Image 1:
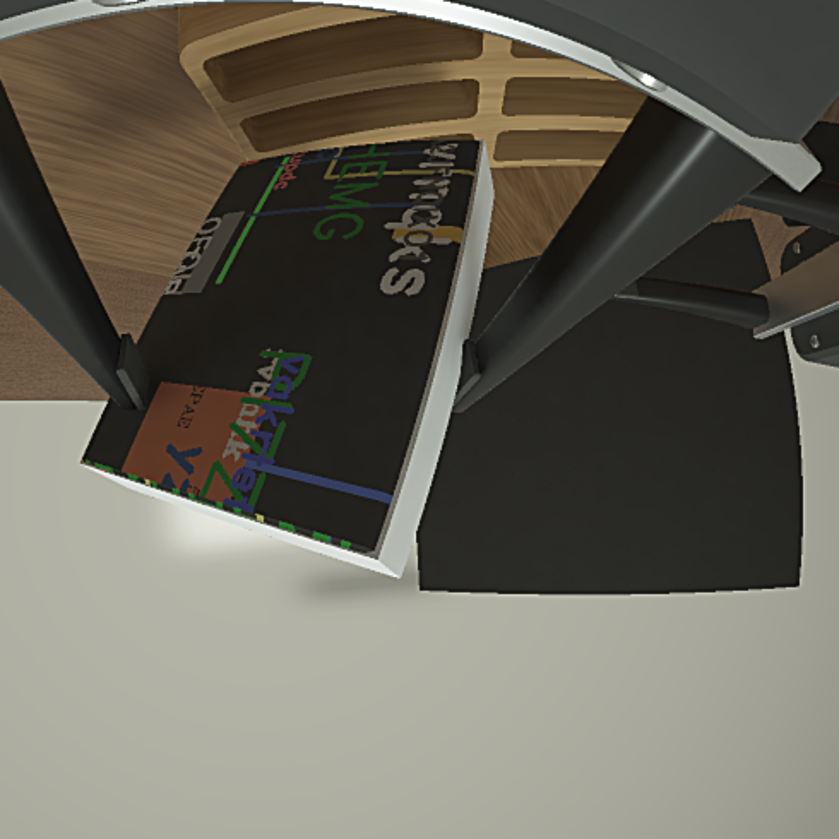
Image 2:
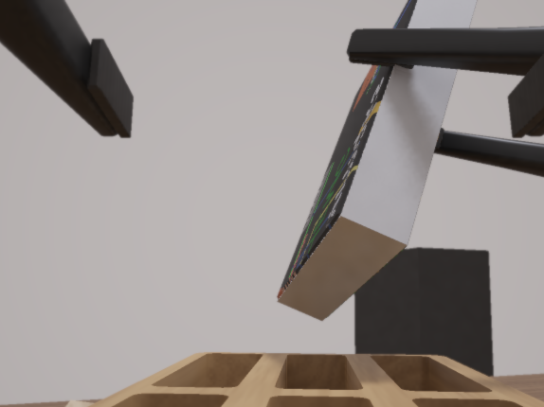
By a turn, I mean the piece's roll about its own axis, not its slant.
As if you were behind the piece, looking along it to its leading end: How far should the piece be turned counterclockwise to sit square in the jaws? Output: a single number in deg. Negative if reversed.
-29
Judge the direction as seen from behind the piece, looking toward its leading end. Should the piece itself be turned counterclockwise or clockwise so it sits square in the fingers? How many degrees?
29 degrees clockwise
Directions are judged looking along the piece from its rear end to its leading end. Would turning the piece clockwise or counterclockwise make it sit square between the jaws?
clockwise
